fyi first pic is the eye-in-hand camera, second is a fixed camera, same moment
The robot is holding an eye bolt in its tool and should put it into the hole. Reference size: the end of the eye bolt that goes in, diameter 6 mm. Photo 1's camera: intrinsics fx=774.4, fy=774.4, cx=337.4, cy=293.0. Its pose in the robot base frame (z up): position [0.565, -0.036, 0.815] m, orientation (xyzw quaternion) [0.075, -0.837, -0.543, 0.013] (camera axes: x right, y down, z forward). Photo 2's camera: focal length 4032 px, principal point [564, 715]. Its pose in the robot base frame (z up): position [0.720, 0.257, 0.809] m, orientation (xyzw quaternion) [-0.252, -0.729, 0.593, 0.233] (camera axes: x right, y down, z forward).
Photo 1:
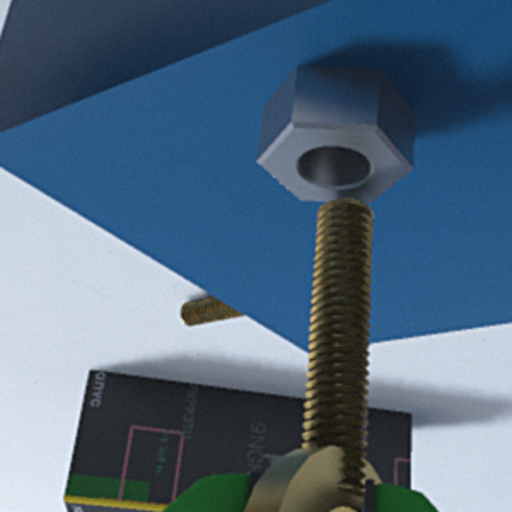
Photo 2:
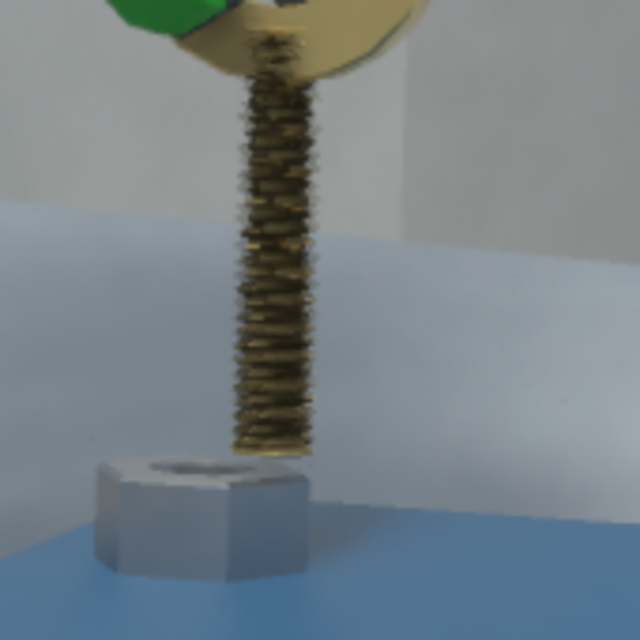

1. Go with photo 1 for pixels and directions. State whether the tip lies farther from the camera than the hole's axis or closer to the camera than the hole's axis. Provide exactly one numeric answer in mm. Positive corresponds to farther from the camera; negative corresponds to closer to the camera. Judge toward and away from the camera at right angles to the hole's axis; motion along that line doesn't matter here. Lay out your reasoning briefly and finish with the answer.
Photo 1: tip at [345, 212], hole at [334, 168]
Photo 2: tip at [272, 452], hole at [202, 467]
Let g be the gap along the axis, d the offset away from photo 1's camera, and s the offset to the right in photo 1
s ≈ 1.4 mm
In photo 1 it looks 4.4 mm out along the axis: 0.84 g + 0.55 d - 0.01 s = 4.4
In photo 2 it looks 1.2 mm out along the axis: 0.99 g - 0.1 d + 0.09 s = 1.2
Solving: g = 1.6 mm, d = 5.5 mm
Answer: 5.5
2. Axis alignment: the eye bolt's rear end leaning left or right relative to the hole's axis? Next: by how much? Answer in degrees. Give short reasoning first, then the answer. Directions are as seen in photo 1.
Tip at [345, 212]
20 mm back along its center line: [336, 396]
If it were straight, that would be at [333, 397]
The difference has a component of 2.8 px right
At about 10.74 px/mm, that's 2.8 / 10.74 = 0.3 mm
Its rear end leans asin(0.3 / 20) = 1° that way, so its tip points left
Answer: 1° right
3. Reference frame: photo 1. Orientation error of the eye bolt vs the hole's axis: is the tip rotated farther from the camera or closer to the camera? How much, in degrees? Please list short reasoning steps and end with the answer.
If it were straight, the eye bolt would be seen about 60° from end-on
It's seen about 59° from end-on
Its rear end leans 60 - 59 = 1° closer to the camera, so its tip points farther from the camera
Answer: 1° farther
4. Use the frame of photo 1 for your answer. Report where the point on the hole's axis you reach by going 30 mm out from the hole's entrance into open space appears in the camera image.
[312, 475]
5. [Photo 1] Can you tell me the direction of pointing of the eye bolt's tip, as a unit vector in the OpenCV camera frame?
[0.05, -0.90, 0.43]
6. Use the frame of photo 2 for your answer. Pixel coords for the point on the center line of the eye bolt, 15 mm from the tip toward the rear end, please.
[277, 233]
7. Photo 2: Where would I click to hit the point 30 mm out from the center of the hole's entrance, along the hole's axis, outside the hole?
[213, 30]
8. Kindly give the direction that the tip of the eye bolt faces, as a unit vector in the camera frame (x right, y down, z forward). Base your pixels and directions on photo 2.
[-0.04, 0.99, 0.17]
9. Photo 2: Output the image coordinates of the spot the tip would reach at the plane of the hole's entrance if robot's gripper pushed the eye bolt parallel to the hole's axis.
[271, 476]
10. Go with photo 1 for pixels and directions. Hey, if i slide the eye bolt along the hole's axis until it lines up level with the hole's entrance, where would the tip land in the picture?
[346, 198]
